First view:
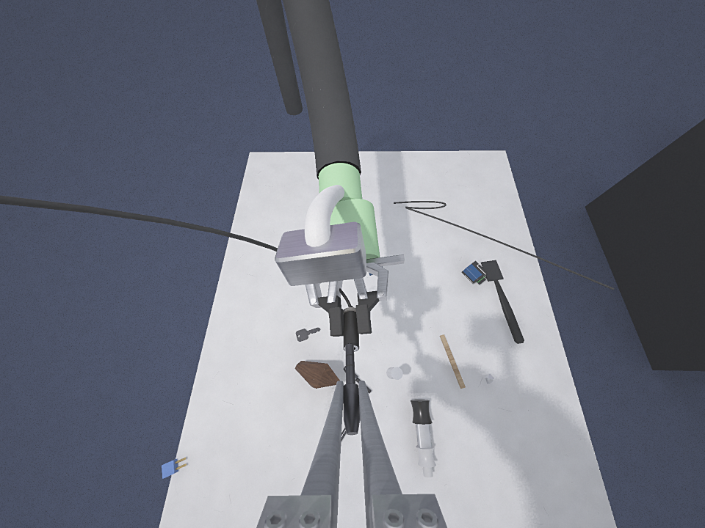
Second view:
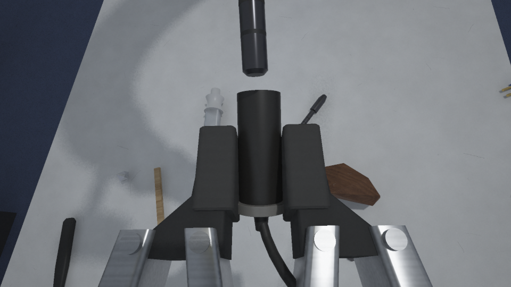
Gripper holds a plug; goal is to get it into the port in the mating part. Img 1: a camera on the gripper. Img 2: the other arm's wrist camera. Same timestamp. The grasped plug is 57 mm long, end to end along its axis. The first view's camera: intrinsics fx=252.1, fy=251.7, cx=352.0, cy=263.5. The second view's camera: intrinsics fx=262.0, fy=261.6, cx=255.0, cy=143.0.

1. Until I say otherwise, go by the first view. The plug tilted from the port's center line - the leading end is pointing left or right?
Left
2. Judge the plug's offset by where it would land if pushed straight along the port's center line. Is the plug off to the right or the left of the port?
It's off to the left.
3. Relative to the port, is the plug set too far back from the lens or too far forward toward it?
Too far forward toward the lens, 11.6 mm.
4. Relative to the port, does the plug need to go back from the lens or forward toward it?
Back from the lens, 11.6 mm.
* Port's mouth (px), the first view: (351, 348)
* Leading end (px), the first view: (349, 344)
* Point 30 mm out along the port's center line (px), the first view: (351, 388)
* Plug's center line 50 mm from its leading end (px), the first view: (351, 420)
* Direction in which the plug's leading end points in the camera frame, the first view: [-0.04, -0.69, 0.73]
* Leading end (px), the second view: (255, 75)
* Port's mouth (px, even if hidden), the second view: (258, 93)
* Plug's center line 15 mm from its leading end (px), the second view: (252, 12)
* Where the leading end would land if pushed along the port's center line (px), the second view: (255, 85)
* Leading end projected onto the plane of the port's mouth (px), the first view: (349, 341)
